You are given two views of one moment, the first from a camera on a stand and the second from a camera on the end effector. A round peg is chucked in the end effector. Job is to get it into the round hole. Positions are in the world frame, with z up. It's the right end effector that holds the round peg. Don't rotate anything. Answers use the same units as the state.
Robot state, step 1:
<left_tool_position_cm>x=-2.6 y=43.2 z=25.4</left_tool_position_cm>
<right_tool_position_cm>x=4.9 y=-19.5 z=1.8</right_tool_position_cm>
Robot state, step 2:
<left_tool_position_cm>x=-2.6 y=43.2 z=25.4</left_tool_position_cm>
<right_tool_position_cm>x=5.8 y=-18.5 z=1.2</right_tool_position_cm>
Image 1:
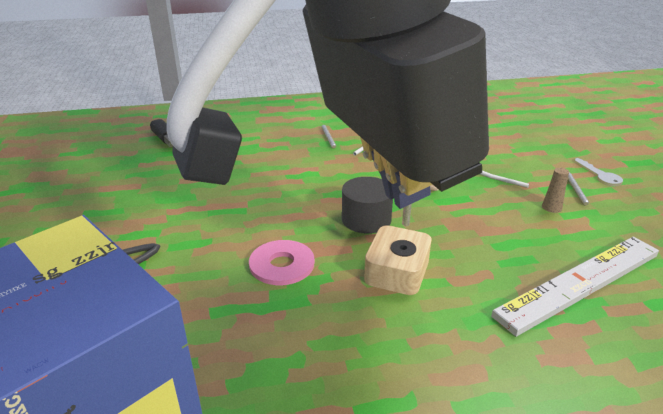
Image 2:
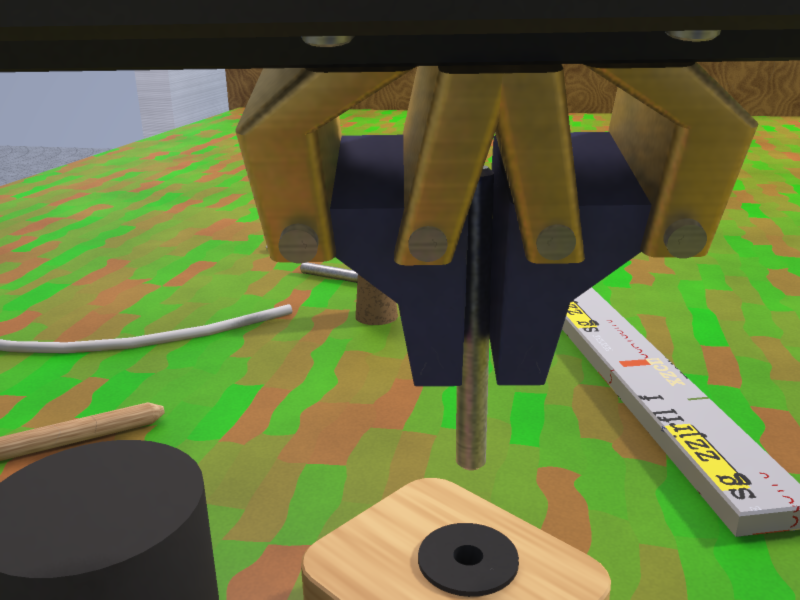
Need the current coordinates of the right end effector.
x=5.8 y=-18.5 z=1.2
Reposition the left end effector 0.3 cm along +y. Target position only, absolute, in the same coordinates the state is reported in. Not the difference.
x=-2.6 y=43.5 z=25.4
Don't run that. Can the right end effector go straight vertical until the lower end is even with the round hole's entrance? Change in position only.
x=0.0 y=0.0 z=-1.8
